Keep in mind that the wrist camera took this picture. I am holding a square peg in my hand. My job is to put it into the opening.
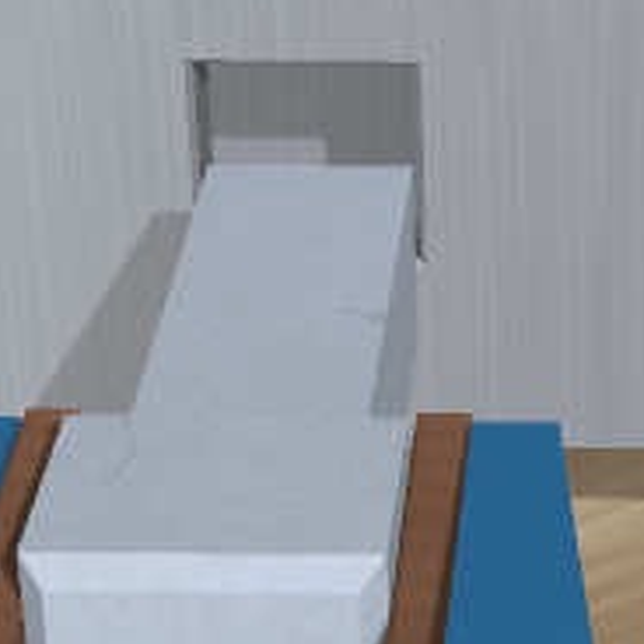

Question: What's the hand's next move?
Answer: Shift the square peg 1 mm left. Then guide it straight in.
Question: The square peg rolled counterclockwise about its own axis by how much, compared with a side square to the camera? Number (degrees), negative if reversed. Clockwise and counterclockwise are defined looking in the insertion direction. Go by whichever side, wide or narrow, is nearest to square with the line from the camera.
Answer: 13
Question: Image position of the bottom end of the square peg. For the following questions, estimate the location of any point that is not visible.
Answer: (315, 254)
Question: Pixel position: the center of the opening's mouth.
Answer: (307, 165)
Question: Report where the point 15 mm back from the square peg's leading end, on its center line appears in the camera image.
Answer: (276, 422)
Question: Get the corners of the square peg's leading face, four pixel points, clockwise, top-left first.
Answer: (209, 164), (413, 166), (418, 342), (219, 339)
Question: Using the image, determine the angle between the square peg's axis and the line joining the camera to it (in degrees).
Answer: 30
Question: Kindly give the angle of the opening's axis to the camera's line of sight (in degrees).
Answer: 28
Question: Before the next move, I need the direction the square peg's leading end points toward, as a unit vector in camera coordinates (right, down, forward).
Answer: [-0.01, -0.43, 0.91]
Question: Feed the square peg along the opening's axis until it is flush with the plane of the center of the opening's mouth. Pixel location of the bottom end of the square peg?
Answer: (333, 172)
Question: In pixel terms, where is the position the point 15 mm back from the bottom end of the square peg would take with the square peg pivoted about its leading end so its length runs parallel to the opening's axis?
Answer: (276, 422)
